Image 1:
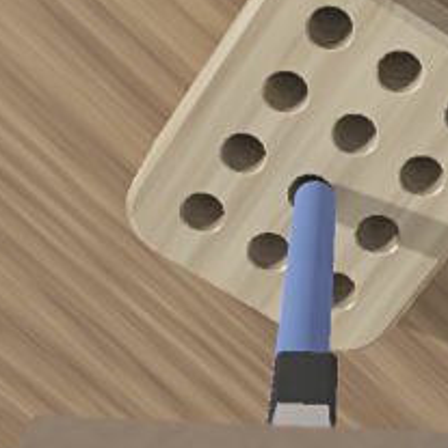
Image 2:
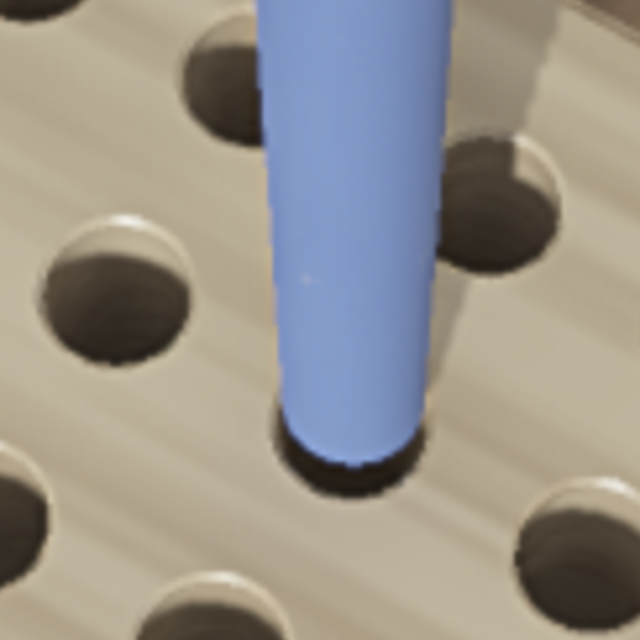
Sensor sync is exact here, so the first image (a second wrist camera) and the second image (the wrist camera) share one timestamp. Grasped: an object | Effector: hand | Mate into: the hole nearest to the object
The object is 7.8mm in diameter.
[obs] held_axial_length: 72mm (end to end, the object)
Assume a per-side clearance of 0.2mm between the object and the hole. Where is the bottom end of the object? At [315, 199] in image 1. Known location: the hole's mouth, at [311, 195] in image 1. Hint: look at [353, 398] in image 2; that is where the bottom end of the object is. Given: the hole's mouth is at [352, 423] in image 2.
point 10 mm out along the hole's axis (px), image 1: [305, 222]
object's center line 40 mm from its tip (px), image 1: [304, 331]
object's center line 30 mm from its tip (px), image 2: [354, 112]
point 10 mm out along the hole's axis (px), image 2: [352, 355]
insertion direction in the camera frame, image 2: [-0.02, 0.19, 0.98]
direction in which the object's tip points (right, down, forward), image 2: [-0.02, 0.25, 0.97]
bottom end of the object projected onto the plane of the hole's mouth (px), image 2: [353, 407]
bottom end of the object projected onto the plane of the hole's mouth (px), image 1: [316, 195]
